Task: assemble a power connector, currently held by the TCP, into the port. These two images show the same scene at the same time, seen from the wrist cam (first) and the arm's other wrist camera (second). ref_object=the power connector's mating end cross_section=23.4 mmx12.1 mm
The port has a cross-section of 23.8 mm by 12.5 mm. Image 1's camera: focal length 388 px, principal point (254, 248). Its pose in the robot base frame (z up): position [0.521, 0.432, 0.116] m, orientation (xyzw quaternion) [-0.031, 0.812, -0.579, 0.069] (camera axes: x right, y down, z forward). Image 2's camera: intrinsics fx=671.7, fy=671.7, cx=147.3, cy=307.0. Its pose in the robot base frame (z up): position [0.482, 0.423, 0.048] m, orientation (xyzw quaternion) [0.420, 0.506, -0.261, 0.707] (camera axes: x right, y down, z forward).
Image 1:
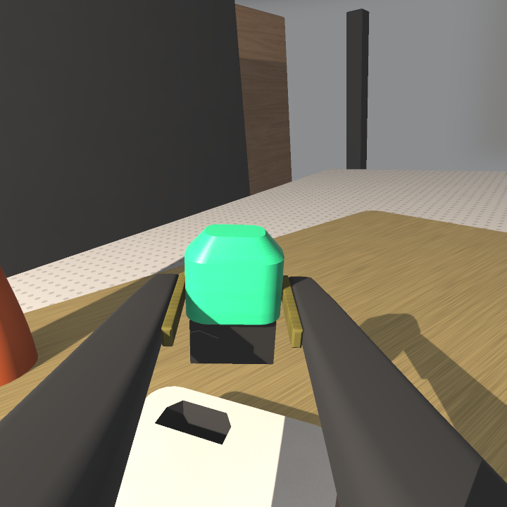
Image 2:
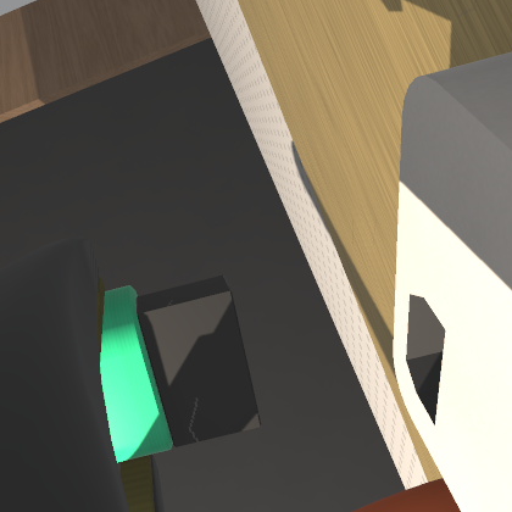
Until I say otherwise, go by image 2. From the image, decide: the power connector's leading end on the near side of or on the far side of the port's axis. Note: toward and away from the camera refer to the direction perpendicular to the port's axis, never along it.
near side
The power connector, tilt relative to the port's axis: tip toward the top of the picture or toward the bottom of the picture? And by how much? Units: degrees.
0.0°
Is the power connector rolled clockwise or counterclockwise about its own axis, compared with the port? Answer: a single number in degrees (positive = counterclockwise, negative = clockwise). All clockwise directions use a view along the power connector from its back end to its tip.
20.8
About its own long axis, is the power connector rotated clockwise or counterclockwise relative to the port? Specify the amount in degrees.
20.8° counterclockwise
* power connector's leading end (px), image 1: (232, 351)
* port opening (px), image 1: (196, 419)
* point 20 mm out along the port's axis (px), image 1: (195, 369)
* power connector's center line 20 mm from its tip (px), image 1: (233, 291)
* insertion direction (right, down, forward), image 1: [-0.04, 0.93, 0.36]
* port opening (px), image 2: (423, 354)
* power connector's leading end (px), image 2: (240, 344)
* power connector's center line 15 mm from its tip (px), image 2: (149, 367)
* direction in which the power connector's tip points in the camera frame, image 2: [0.97, -0.24, -0.05]
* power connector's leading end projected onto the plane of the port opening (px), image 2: (424, 299)
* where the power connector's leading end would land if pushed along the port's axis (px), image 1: (230, 427)
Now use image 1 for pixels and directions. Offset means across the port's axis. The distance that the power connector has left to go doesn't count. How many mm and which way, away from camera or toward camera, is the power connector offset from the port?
3.9 mm toward the camera.
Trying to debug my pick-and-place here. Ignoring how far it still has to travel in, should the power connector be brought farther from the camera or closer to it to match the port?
Farther
